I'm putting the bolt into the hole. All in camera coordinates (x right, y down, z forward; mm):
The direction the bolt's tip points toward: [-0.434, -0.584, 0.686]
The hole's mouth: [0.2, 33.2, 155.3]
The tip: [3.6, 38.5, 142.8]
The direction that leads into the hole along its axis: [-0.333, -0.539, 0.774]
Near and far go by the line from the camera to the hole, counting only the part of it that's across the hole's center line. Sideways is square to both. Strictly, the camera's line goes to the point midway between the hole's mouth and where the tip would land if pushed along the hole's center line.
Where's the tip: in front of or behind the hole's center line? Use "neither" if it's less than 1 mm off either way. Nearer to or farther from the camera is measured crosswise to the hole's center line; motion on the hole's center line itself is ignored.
in front
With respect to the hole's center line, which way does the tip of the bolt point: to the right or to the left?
left
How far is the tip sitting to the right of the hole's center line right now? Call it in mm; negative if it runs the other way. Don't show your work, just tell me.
-0.3
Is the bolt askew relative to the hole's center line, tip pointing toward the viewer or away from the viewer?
toward
